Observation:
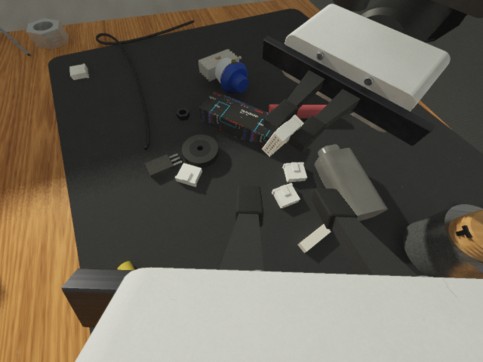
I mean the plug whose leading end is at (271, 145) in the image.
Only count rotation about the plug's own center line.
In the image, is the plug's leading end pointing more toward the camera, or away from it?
toward

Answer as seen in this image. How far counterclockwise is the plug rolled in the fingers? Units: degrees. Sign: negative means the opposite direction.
-15

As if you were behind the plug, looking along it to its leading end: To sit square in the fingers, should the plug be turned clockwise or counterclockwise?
clockwise

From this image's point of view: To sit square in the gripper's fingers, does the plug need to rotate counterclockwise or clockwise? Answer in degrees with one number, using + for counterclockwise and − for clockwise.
15
